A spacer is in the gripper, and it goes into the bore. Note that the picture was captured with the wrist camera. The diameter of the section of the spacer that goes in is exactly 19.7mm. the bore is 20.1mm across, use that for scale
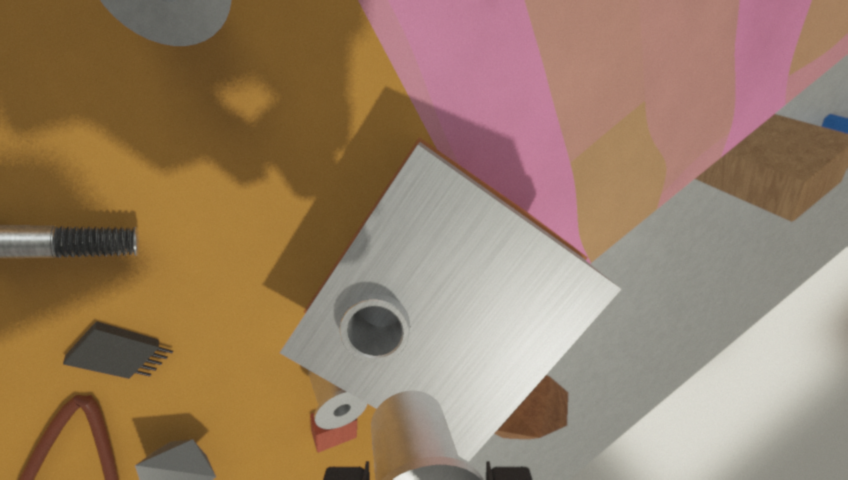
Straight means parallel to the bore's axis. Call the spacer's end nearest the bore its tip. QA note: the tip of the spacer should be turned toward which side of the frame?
Right
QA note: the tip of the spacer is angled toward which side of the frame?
Left
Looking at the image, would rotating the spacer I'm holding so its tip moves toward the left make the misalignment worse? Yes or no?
Yes
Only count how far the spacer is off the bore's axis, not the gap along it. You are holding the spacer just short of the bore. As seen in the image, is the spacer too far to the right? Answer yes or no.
Yes
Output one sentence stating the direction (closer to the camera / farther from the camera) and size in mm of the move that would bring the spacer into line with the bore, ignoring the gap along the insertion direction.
Move it 3 mm closer to the camera.
